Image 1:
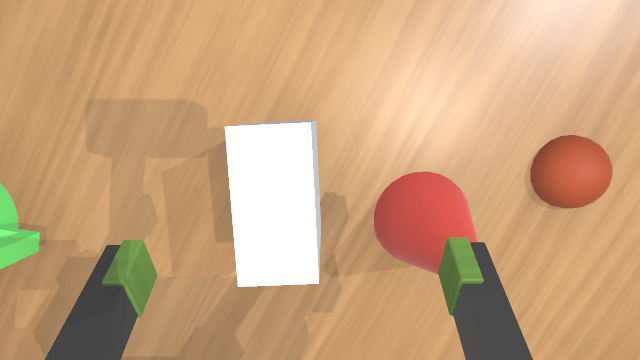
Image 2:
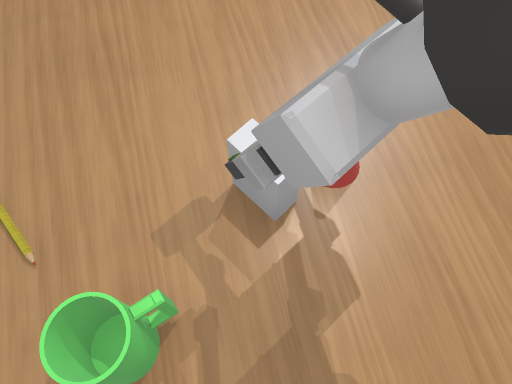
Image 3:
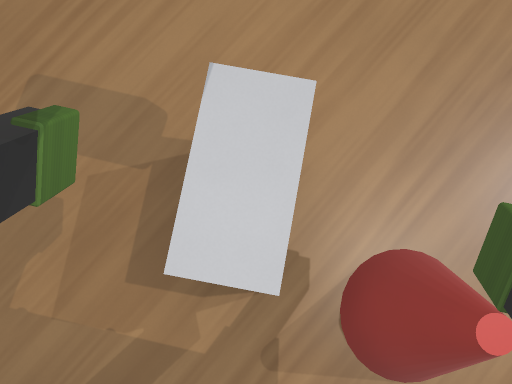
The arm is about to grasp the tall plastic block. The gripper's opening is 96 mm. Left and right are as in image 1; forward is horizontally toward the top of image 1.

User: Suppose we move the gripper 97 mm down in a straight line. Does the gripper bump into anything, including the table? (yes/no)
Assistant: yes
